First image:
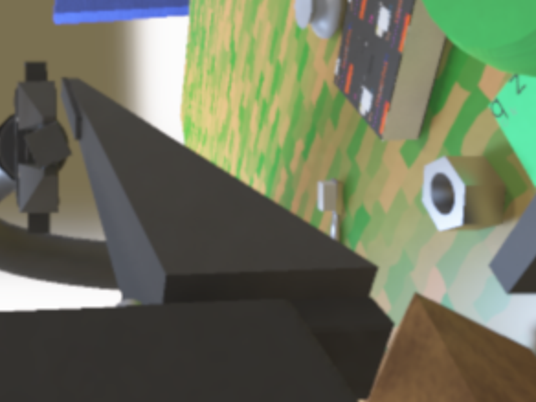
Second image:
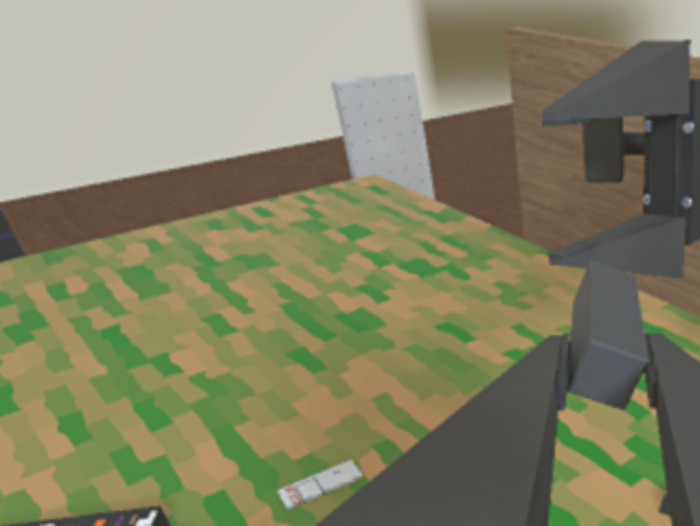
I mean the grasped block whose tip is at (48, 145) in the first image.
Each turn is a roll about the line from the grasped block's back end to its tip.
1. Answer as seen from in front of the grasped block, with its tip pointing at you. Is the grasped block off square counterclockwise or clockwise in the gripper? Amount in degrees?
23 degrees counterclockwise
